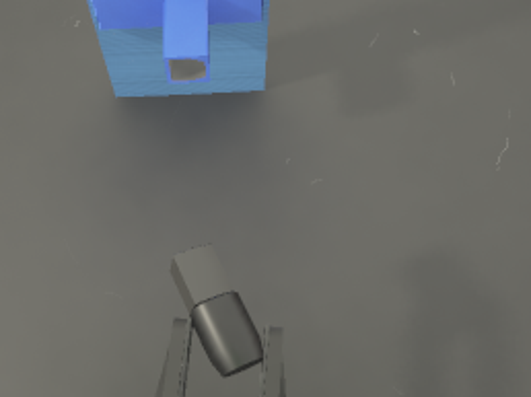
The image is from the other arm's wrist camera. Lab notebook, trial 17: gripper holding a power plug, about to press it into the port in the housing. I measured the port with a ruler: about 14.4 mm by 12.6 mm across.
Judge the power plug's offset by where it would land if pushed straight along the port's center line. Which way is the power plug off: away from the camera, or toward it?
toward

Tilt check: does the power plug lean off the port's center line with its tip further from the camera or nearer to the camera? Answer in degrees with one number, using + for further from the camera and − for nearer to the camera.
2

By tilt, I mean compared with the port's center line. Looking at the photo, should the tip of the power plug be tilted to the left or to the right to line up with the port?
To the right.

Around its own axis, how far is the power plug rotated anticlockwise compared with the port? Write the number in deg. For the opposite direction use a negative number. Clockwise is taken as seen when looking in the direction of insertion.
-10
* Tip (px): (190, 256)
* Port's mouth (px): (187, 70)
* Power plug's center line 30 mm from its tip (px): (233, 347)
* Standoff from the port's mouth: 70.0 mm
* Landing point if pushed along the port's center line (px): (185, 56)
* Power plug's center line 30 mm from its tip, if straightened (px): (193, 356)
